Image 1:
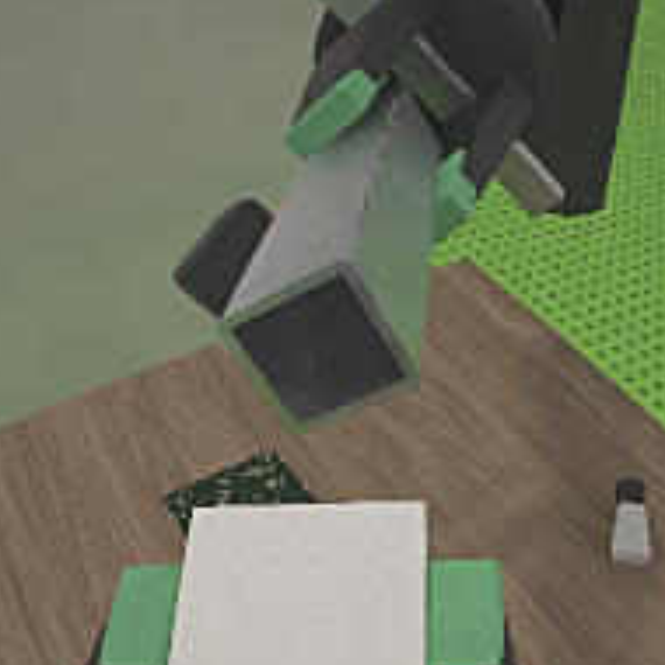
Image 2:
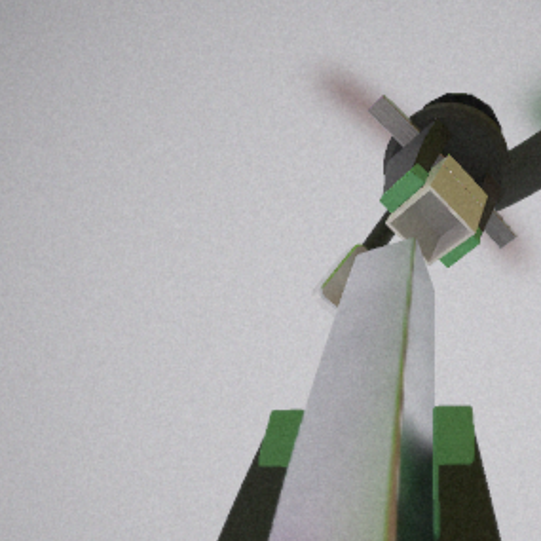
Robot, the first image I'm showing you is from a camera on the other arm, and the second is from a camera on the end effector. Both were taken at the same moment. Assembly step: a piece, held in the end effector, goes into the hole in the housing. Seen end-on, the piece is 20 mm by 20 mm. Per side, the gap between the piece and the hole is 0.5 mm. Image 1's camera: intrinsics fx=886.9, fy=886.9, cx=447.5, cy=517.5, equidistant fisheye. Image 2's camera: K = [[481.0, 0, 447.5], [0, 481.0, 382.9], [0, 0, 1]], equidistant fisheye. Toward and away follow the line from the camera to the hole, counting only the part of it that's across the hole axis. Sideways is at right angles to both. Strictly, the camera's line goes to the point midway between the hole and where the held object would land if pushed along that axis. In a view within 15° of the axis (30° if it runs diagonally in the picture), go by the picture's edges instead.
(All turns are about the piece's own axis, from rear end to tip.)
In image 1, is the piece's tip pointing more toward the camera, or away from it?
toward

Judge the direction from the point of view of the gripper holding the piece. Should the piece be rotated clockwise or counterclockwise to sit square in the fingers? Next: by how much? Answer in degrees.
15.2° clockwise

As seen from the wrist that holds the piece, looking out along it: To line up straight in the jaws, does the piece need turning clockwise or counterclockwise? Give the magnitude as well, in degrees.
15.2° clockwise
